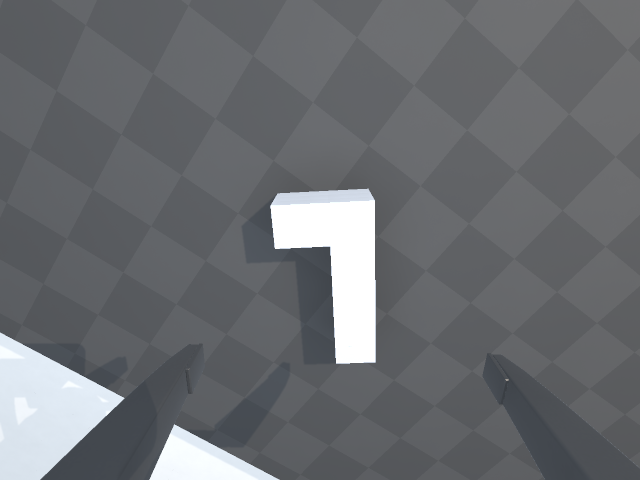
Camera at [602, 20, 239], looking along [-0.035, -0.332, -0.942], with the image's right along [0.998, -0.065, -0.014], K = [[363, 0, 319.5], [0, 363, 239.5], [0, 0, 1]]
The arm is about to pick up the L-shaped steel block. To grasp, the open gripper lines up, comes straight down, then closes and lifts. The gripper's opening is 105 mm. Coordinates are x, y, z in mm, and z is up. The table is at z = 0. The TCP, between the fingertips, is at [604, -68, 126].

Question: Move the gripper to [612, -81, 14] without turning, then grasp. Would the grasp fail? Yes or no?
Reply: No
